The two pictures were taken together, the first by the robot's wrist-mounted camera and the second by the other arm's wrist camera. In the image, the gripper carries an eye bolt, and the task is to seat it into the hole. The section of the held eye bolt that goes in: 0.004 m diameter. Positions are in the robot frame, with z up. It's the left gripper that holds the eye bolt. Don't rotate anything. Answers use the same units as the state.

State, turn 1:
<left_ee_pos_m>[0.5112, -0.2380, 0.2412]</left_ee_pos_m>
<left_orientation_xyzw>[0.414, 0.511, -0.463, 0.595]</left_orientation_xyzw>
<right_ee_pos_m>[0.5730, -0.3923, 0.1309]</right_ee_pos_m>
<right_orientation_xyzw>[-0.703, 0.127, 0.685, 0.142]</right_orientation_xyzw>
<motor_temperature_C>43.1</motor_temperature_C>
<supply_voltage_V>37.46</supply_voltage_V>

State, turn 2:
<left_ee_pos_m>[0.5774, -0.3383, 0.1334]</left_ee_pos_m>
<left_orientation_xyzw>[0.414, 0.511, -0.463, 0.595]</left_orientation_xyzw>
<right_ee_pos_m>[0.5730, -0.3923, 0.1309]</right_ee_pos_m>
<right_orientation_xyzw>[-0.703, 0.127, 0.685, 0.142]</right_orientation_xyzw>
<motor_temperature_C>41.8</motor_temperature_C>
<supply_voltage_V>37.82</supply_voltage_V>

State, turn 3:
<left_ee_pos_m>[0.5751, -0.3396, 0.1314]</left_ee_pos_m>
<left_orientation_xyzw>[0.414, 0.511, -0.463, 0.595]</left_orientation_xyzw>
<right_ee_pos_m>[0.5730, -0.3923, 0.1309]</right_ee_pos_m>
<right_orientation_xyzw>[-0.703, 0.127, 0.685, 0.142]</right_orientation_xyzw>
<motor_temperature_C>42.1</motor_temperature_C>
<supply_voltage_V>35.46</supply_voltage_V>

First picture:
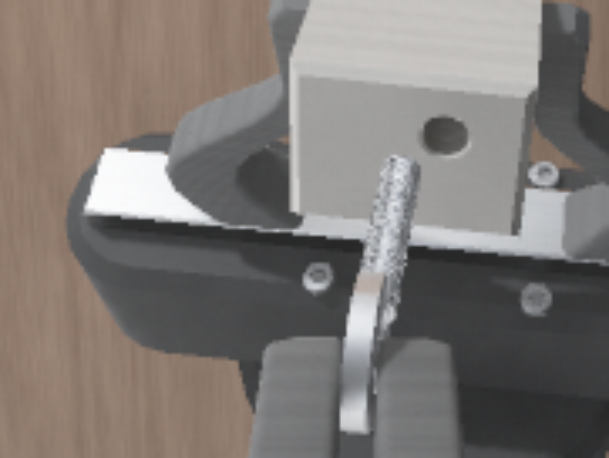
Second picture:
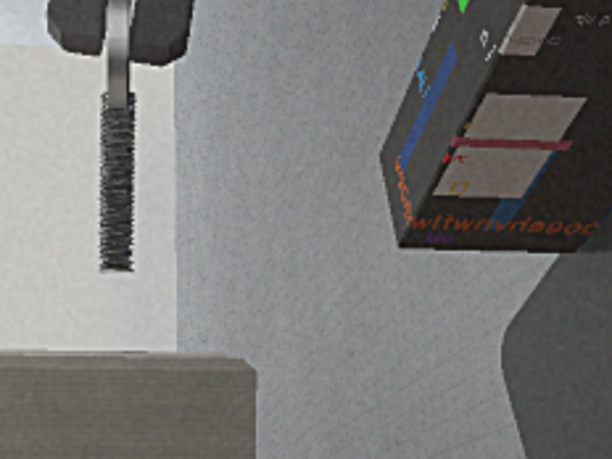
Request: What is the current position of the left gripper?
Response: [0.5751, -0.3396, 0.1314]
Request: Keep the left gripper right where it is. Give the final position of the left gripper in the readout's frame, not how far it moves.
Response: [0.5751, -0.3396, 0.1314]
